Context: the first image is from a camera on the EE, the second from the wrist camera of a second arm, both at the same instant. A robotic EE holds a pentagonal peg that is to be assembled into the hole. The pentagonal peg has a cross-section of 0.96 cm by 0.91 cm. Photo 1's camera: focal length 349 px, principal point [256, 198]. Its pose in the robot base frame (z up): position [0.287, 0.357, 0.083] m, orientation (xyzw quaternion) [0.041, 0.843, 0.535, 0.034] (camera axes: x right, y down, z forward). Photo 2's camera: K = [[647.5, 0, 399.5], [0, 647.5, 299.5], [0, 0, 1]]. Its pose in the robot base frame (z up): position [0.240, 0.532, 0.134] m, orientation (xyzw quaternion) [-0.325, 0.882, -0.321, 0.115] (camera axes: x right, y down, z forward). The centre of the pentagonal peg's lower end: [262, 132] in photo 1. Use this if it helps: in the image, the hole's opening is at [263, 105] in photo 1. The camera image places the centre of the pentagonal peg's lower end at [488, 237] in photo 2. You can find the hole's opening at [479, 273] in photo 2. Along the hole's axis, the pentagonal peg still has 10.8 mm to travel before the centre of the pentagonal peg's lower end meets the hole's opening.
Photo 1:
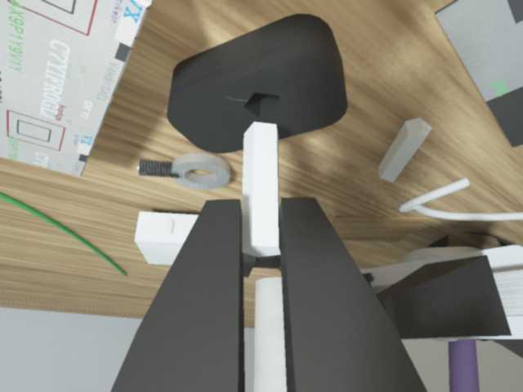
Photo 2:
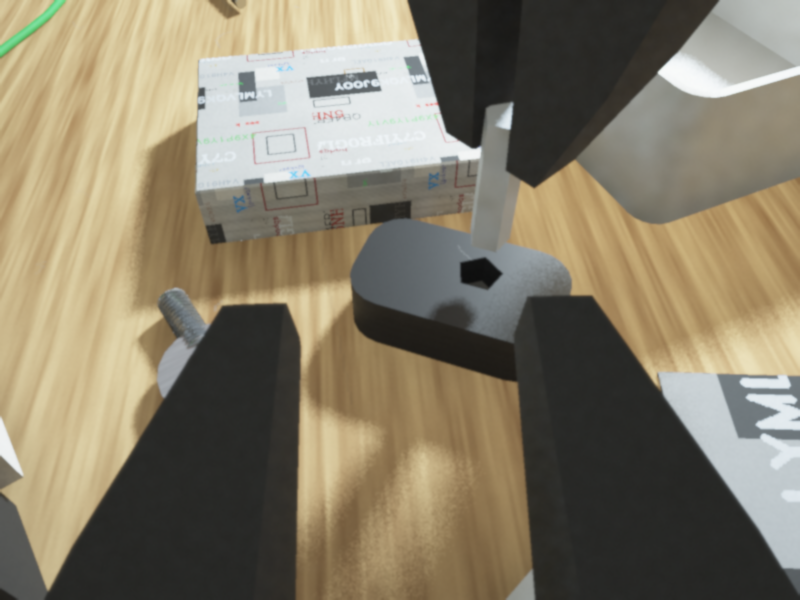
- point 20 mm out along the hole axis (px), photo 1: [263, 164]
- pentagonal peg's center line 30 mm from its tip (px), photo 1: [262, 237]
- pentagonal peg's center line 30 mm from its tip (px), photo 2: [505, 130]
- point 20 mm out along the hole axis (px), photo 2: [488, 212]
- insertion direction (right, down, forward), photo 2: [-0.01, 0.64, 0.77]
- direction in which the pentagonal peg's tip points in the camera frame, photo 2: [-0.01, 0.64, 0.77]
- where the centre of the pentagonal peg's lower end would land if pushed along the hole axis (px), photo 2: [483, 268]
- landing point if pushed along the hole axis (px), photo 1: [262, 101]
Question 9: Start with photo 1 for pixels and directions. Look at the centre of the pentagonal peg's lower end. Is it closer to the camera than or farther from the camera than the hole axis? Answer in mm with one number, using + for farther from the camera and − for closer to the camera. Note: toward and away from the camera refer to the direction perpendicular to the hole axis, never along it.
-1.8
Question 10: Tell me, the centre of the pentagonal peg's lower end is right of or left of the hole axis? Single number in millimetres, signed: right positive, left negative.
-0.2
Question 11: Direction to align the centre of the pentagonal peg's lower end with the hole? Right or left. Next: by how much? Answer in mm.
right, 0.2 mm
